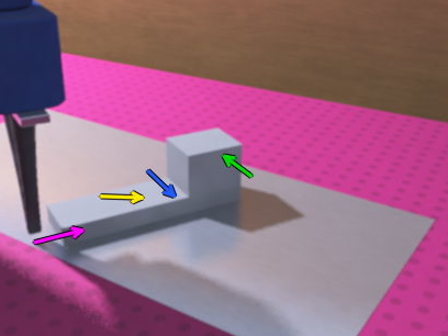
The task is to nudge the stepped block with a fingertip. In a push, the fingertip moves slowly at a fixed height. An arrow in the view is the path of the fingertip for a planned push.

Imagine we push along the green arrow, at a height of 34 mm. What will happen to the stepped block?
It slides, and turns counterclockwise by about 20° (seen from above).
